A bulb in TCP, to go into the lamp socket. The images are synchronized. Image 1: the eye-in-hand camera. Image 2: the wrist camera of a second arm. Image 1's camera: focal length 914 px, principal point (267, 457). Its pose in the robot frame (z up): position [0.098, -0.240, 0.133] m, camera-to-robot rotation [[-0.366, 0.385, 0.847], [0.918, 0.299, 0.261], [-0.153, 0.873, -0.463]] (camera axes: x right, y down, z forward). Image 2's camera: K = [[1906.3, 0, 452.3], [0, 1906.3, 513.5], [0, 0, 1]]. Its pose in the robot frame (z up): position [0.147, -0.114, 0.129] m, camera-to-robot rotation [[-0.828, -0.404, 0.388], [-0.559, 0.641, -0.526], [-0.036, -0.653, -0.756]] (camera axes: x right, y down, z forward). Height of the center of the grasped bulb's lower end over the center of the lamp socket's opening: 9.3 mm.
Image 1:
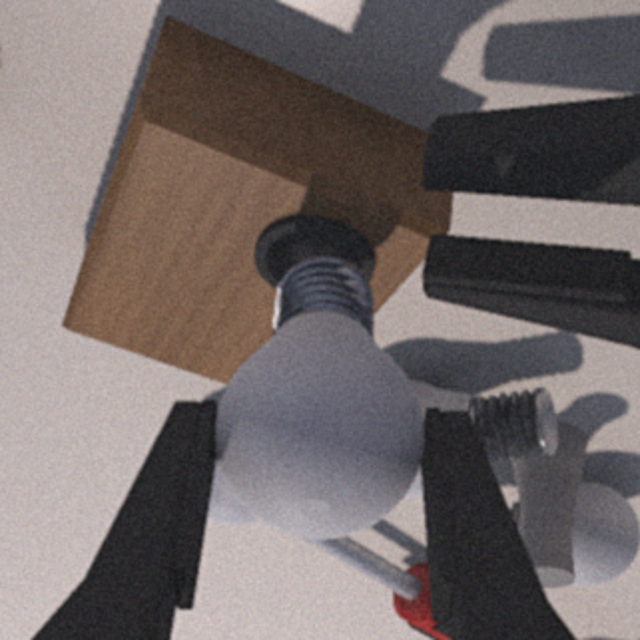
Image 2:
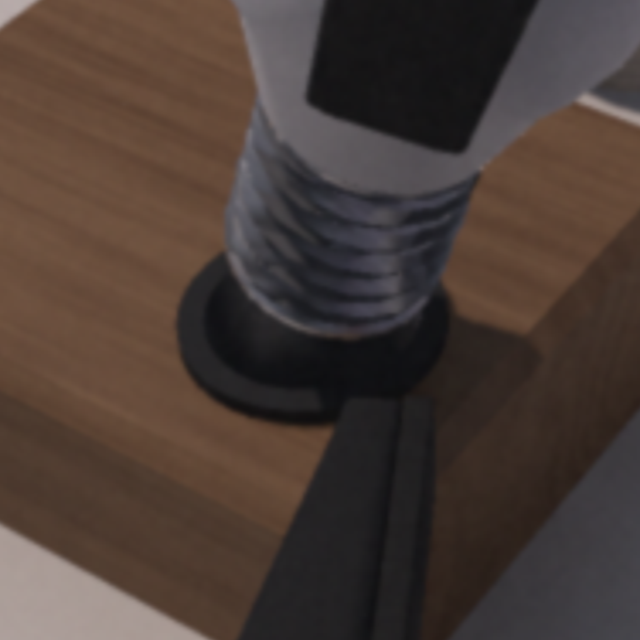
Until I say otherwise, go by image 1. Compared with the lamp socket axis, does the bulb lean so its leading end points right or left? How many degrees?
left, 3°
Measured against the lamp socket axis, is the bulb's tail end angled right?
yes
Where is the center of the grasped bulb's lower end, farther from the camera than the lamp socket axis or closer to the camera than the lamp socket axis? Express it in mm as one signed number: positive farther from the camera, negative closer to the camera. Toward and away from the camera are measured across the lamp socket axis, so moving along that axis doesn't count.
-3
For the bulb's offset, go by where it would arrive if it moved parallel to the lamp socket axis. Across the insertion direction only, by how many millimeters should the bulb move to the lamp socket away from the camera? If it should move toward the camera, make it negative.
+3 mm
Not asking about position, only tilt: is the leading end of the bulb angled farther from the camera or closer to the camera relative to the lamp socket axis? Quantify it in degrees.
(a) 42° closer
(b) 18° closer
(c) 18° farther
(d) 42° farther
c
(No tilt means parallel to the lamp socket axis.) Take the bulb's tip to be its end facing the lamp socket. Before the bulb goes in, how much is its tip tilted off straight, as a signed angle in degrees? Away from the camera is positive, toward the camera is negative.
+18°
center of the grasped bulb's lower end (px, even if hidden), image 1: (325, 296)
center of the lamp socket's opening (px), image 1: (313, 264)
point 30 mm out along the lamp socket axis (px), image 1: (290, 404)
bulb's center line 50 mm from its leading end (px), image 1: (316, 505)
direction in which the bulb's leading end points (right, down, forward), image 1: [0.07, -0.69, 0.72]
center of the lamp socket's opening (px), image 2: (311, 312)
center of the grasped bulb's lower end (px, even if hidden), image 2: (330, 254)
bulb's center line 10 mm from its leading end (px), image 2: (359, 166)
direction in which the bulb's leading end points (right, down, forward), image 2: [-0.26, 0.52, 0.82]
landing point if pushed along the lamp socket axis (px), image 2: (340, 342)
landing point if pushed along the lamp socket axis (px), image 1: (331, 254)
